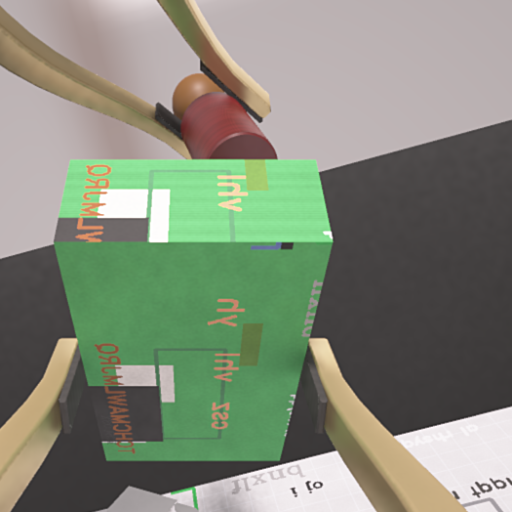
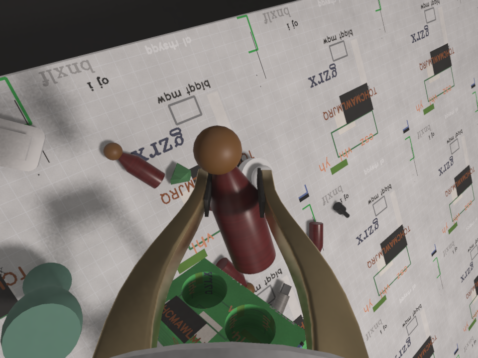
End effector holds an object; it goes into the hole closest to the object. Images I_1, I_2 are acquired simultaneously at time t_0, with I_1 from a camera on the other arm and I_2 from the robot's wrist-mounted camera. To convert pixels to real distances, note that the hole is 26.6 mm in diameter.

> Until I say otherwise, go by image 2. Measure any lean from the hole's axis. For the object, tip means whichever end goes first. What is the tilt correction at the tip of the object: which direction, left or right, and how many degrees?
Left, 17°
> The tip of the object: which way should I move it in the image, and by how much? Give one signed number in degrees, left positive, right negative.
17°
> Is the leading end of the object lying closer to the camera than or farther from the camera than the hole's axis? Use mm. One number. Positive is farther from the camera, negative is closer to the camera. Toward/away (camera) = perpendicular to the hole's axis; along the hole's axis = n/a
9.1
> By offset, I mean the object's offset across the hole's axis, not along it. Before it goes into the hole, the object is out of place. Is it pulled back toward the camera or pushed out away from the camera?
Pushed out
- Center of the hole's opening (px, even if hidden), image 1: [219, 255]
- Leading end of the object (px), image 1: [241, 171]
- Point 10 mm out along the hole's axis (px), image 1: [218, 226]
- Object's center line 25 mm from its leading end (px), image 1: [220, 138]
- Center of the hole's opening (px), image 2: [250, 326]
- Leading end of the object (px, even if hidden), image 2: [254, 257]
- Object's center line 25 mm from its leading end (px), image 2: [240, 217]
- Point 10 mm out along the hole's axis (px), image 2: [251, 313]
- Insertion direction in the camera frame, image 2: [-0.02, 0.87, 0.50]
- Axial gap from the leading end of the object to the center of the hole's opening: 39.1 mm
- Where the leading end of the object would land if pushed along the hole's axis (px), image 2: [250, 310]
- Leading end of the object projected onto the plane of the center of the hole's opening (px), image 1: [249, 273]
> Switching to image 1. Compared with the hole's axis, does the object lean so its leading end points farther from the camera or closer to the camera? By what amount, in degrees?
12° closer
